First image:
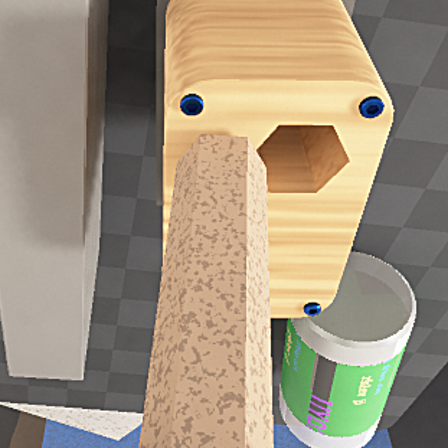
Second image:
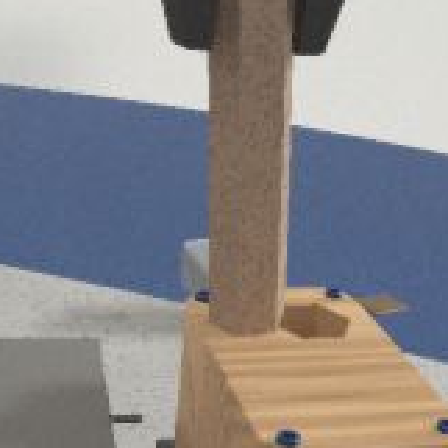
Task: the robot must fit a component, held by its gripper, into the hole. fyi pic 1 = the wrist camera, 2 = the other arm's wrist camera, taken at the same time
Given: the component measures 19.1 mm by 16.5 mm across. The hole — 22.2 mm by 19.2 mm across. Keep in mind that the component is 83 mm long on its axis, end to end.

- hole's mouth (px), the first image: (298, 160)
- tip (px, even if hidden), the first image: (221, 162)
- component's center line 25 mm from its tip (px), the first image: (216, 255)
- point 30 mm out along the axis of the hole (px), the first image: (326, 269)
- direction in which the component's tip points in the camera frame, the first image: [0.11, -0.69, 0.71]
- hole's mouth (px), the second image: (309, 320)
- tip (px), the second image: (246, 319)
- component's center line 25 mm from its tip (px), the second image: (248, 225)
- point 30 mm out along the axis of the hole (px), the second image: (325, 206)
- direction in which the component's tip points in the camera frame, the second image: [0.02, 0.82, 0.57]
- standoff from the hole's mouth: 1 mm
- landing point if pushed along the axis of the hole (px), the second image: (246, 322)
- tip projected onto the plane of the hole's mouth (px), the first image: (221, 159)
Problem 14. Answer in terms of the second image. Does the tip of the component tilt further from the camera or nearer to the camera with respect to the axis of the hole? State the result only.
further
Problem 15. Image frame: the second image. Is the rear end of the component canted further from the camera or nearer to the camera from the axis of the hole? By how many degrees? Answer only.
5 degrees nearer
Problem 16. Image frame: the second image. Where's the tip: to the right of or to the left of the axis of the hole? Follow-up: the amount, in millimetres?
16 mm left
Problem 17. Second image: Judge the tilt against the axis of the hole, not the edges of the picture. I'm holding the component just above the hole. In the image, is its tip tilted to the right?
Yes
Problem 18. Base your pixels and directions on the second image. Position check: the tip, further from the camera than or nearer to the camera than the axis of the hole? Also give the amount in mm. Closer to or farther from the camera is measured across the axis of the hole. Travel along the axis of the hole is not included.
6 mm nearer
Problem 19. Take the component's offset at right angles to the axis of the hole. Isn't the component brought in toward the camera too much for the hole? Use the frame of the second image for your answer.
Yes
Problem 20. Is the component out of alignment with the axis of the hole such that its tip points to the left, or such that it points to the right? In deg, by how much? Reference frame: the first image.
6 degrees right
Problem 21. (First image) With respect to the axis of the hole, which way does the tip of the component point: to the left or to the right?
right
